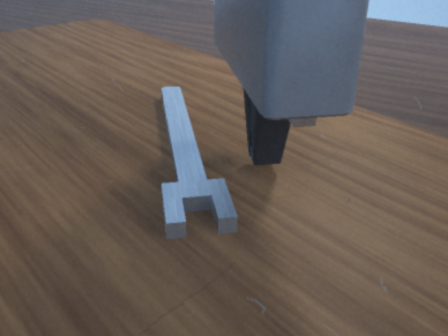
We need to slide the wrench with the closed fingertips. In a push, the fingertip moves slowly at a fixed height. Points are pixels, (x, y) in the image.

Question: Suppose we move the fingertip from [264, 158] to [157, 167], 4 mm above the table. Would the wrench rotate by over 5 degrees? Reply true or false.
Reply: true
